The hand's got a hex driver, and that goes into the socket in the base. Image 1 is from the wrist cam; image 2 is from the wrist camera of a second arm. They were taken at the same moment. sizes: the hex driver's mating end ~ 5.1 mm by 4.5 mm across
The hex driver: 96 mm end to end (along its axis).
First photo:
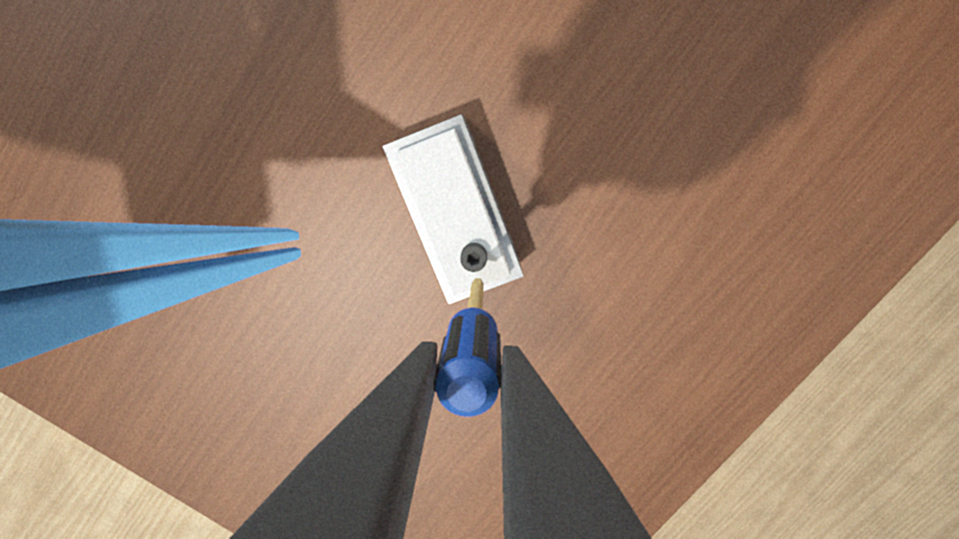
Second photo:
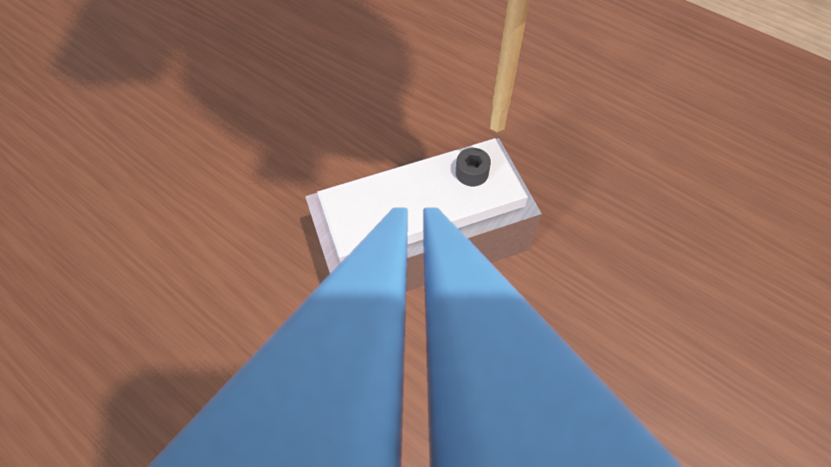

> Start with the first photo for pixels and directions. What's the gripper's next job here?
Twist the hex driver 24° anticlockwise, as seen from its rear end. Move the hex driver 2 mm to the left and 6 mm toward the top of the picture. Then guide it straight in.
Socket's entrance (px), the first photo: (473, 259)
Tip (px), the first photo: (477, 283)
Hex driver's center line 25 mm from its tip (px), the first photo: (475, 302)
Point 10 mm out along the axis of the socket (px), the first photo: (472, 264)
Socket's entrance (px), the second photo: (473, 160)
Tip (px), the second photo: (497, 126)
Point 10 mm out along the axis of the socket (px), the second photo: (476, 141)
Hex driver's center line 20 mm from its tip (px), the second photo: (505, 80)
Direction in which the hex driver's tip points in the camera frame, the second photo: [0.01, 0.50, 0.87]
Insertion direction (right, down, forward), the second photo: [0.01, 0.50, 0.86]
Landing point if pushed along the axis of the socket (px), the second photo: (492, 155)
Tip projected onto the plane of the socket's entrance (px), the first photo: (478, 273)
